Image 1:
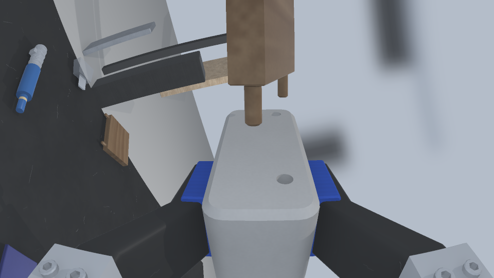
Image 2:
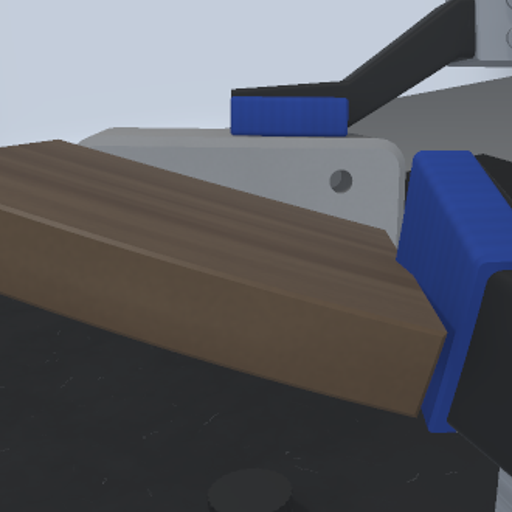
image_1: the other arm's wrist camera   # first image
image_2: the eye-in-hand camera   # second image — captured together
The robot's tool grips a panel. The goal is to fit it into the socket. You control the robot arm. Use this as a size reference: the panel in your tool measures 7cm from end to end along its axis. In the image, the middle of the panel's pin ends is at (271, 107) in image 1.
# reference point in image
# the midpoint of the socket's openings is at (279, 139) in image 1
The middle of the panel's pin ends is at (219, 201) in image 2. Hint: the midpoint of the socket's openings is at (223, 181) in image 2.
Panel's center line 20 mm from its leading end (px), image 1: (271, 46)
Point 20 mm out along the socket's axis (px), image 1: (280, 82)
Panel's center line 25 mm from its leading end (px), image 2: (200, 222)
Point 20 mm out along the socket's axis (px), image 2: (231, 193)
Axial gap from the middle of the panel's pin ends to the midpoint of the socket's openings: 11.1 mm
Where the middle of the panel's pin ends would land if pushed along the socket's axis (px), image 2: (215, 194)
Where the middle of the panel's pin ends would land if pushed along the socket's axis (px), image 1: (271, 137)

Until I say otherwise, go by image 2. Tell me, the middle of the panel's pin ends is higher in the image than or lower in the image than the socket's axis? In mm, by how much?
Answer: 2.5 mm lower

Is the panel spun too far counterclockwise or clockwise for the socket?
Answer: Clockwise

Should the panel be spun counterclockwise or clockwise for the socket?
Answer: Counterclockwise

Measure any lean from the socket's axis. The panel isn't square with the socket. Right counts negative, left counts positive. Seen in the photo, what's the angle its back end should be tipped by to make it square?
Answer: -9.6°

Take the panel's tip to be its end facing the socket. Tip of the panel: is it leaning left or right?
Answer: Right.

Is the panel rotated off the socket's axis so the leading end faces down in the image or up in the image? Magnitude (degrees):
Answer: 0.3° down

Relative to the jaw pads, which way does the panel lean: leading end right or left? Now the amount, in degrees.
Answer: 9.6° right

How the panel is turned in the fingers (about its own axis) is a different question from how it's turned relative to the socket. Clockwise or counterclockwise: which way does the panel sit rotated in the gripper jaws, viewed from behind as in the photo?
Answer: Clockwise

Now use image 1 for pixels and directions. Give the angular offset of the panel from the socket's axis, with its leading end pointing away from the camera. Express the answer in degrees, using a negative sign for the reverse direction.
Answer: -9.6

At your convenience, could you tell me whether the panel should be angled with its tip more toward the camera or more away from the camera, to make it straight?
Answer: Away
